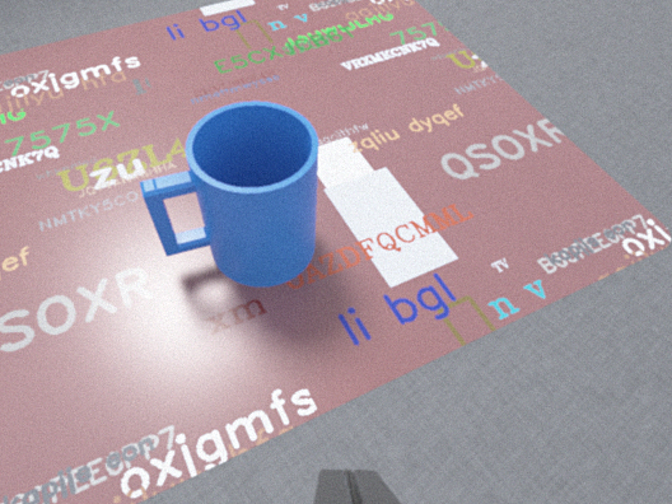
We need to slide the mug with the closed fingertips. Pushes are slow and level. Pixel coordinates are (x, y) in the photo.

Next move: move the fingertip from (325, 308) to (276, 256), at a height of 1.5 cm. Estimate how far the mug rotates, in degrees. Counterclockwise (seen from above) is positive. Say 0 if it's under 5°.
0
